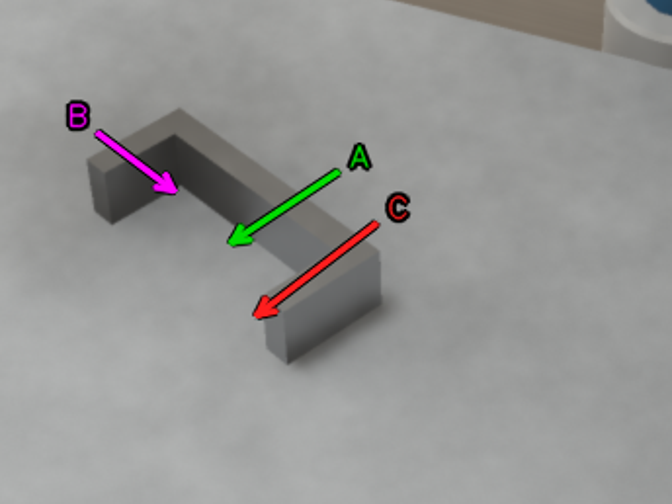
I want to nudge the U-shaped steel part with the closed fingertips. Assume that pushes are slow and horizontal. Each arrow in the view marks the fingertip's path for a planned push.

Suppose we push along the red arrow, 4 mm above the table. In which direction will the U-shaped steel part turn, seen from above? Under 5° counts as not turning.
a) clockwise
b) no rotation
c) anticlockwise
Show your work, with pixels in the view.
The push goes from (375, 224) to (258, 314).
In the view, it goes mostly left.
The center of mass is at (248, 219). Projected to the push's height, it's at (250, 238).
The push's line passes below the center of mass.
Pushing left, below the center of mass, turns it clockwise.
Answer: a
